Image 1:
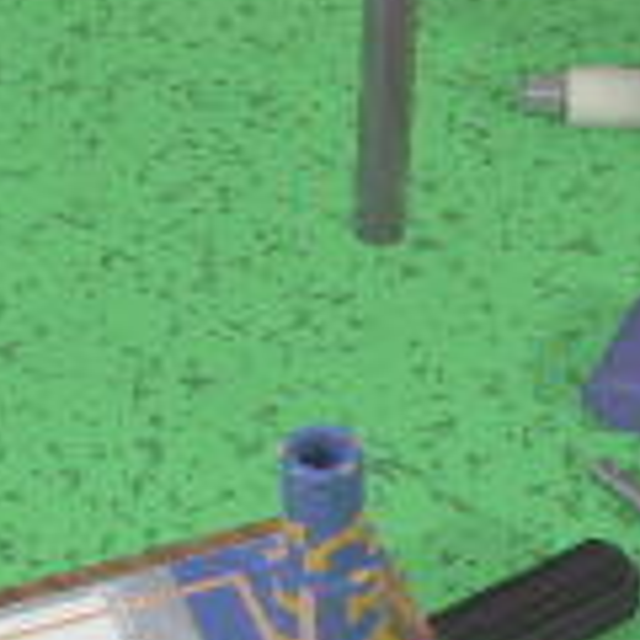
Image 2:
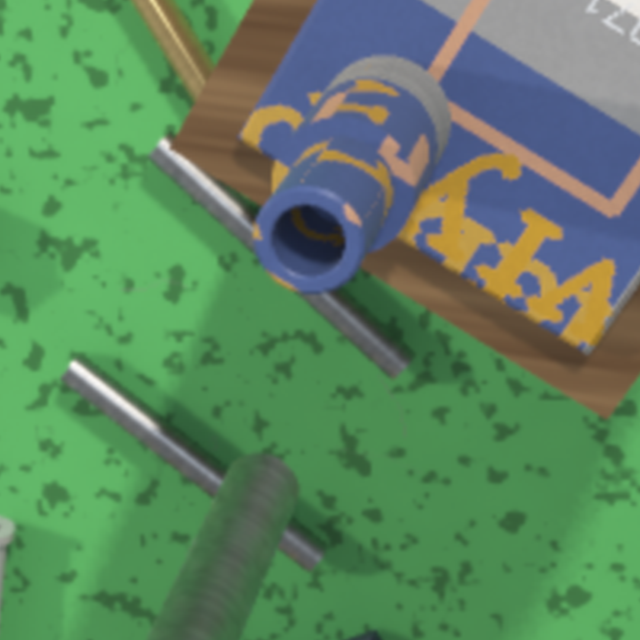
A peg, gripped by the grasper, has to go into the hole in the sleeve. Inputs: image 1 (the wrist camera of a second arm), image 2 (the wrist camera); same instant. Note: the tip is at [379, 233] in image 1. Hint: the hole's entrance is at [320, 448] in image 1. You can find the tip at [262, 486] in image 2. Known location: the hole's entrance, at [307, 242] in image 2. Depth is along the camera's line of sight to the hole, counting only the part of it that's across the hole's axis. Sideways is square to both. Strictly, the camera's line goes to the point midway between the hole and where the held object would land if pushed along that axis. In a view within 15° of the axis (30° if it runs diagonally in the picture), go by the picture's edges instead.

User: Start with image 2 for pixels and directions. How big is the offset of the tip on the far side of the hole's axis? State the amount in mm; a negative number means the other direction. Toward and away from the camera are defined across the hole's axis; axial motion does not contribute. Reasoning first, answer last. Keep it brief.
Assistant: Image 2: tip at [262, 486], hole at [307, 242]
Image 1: tip at [379, 233], hole at [320, 448]
Let g be the gap along the axis, d the offset away from image 2's camera, and s the offset to the right in image 2
s ≈ 7.3 mm
In image 2 it looks 19.5 mm out along the axis: 0.38 g + 0.92 d - 0.05 s = 19.5
In image 1 it looks 25.7 mm out along the axis: 0.77 g + 0.22 d + 0.6 s = 25.7
Solving: g = 24.4 mm, d = 11.5 mm
Answer: 11.5
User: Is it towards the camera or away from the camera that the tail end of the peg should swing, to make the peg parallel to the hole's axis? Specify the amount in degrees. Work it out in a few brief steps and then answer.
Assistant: If it were straight, the peg would be seen about 29° from end-on
It's seen about 33° from end-on
Its tail end leans 33 - 29 = 4° away from the camera, so its tip points towards the camera
Answer: towards, 4 degrees
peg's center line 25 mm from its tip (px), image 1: [388, 47]
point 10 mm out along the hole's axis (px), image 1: [317, 385]
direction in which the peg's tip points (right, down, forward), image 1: [-0.07, 0.84, 0.54]
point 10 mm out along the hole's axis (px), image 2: [285, 277]
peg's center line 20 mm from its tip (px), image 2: [203, 616]
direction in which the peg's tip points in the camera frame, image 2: [0.24, -0.45, 0.86]
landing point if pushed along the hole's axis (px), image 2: [319, 378]
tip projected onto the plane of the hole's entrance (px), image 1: [383, 391]
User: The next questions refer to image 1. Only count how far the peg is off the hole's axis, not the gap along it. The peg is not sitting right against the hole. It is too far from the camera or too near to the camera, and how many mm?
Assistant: Too far from the camera, by 11.0 mm.
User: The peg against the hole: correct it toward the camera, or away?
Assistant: toward the camera
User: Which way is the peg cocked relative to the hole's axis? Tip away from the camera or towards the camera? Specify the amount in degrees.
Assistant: towards, 4 degrees
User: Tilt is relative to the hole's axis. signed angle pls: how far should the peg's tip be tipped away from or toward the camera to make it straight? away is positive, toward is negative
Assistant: +4°
